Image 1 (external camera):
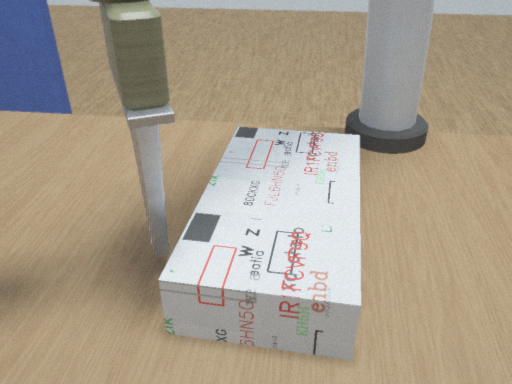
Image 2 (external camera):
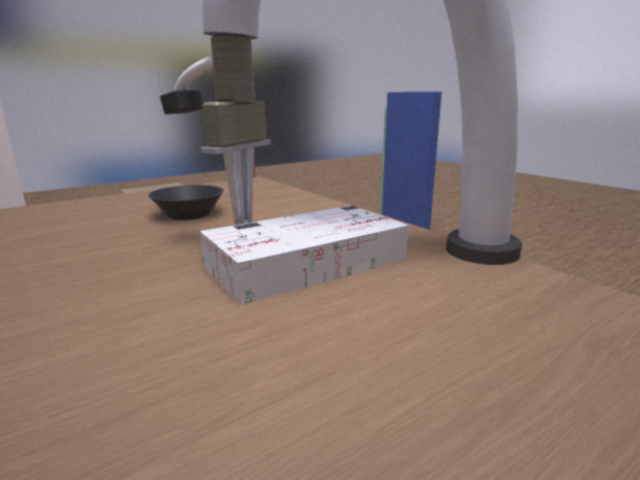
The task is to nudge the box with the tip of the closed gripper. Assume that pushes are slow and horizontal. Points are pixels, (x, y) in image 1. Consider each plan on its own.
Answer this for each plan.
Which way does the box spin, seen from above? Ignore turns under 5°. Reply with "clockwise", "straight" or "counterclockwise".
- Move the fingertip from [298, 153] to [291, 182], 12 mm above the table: straight
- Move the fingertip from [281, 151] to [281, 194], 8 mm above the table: straight
